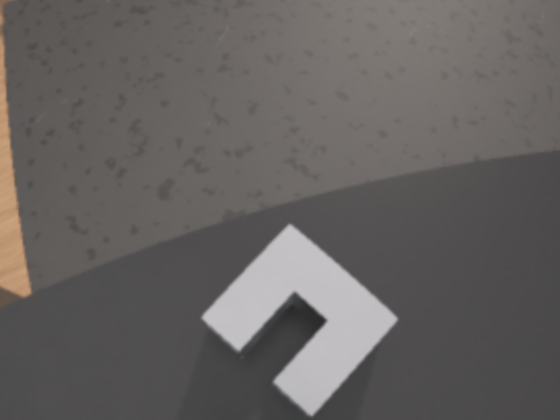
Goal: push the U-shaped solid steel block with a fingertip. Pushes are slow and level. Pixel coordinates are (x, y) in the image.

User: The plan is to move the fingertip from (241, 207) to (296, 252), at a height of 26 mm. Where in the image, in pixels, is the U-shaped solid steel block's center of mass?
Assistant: (302, 318)

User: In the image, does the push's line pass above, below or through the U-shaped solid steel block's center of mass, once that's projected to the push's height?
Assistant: Above it

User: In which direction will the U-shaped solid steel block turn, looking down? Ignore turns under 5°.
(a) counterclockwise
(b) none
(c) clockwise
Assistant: c
